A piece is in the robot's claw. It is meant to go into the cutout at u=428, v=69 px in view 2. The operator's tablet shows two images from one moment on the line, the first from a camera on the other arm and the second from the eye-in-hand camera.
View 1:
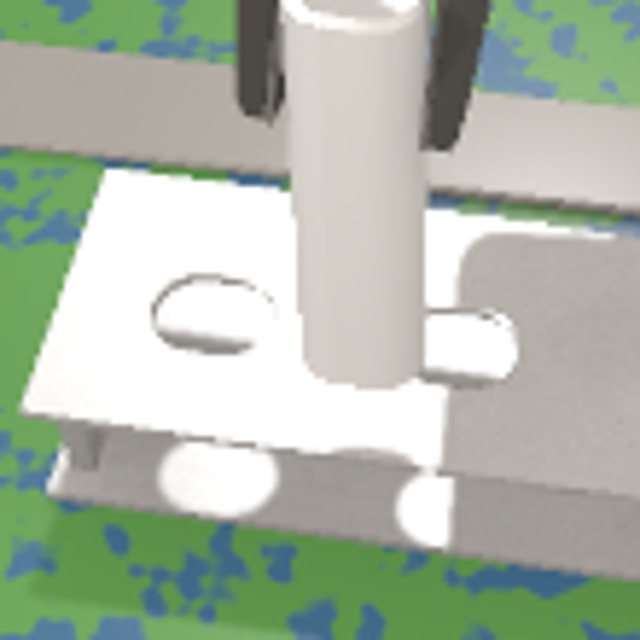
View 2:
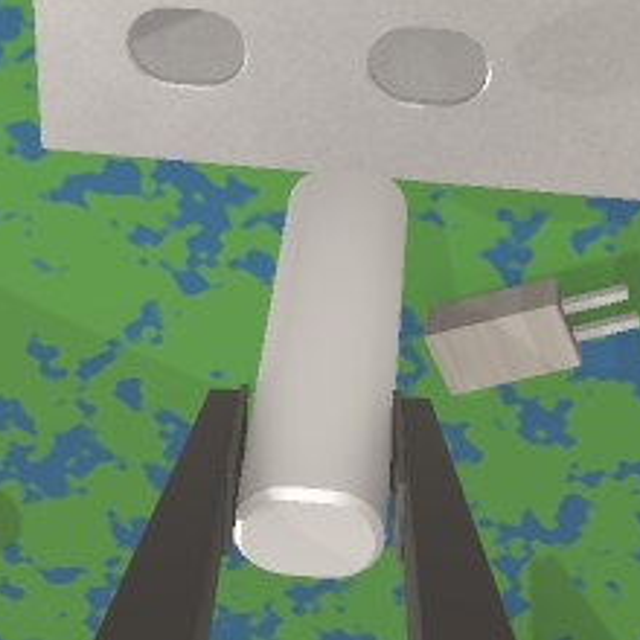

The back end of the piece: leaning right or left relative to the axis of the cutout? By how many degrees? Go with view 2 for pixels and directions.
1 degree right

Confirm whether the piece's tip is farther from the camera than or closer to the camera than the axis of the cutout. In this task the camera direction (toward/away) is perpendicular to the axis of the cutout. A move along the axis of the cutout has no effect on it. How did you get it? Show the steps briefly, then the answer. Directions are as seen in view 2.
View 2: tip at (348, 204), cutout at (428, 69)
View 1: tip at (363, 355), cutout at (456, 346)
Let g be the gap along the axis, d the offset away from view 2's camera, and s the offset to the right in view 2
s ≈ -7.2 mm
In view 2 it looks 16.4 mm out along the axis: 0.54 g + 0.84 d + 0.03 s = 16.4
In view 1 it looks -0.4 mm out along the axis: 0.55 g - 0.8 d - 0.23 s = -0.4
Solving: g = 12.9 mm, d = 11.5 mm
Answer: farther

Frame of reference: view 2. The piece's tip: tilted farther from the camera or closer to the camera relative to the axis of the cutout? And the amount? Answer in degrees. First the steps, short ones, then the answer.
If it were straight, the piece would be seen about 37° from end-on
It's seen about 33° from end-on
Its back end leans 37 - 33 = 4° closer to the camera, so its tip points farther from the camera
Answer: 4 degrees farther
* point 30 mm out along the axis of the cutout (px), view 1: (449, 188)
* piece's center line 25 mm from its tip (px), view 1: (359, 203)
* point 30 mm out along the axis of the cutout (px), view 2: (412, 223)
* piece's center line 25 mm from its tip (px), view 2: (332, 335)
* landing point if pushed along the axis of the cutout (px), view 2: (358, 140)
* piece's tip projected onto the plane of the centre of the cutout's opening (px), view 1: (370, 418)

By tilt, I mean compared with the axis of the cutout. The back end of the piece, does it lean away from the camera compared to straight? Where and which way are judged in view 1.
Yes
